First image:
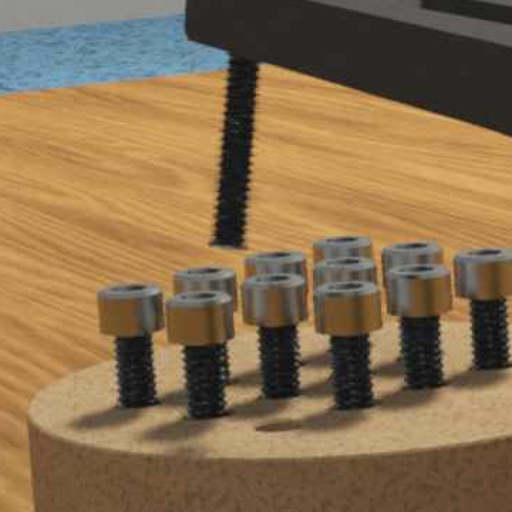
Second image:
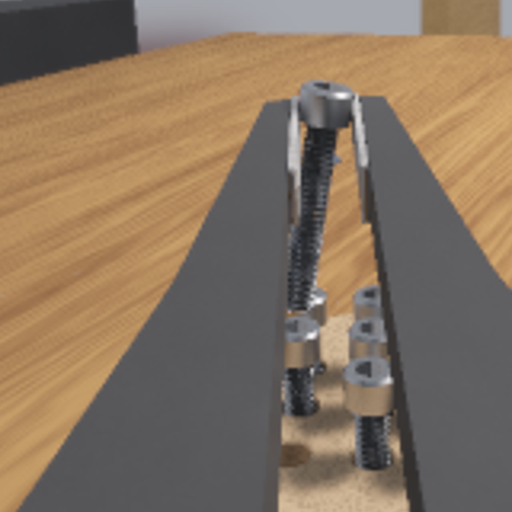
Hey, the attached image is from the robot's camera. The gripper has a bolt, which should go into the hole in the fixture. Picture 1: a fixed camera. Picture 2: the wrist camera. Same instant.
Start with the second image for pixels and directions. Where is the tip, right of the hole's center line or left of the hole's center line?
right
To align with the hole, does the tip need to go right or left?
left
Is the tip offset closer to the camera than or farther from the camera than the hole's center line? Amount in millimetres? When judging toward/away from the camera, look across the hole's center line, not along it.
farther, 8.6 mm
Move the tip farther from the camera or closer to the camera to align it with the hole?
closer
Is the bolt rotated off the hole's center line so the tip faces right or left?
left
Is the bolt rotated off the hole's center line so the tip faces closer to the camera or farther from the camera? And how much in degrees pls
farther, 3 deg
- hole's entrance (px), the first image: (279, 425)
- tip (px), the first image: (228, 248)
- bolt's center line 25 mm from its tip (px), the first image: (243, 65)
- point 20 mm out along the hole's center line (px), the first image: (269, 278)
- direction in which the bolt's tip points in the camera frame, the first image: [-0.09, 1.00, 0.00]
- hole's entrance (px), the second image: (290, 452)
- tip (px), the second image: (296, 305)
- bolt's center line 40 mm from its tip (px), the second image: (327, 92)
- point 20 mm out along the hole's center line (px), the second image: (284, 347)
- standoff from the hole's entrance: 23.4 mm
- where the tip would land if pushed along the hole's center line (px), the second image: (302, 422)
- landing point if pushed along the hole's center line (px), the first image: (240, 416)
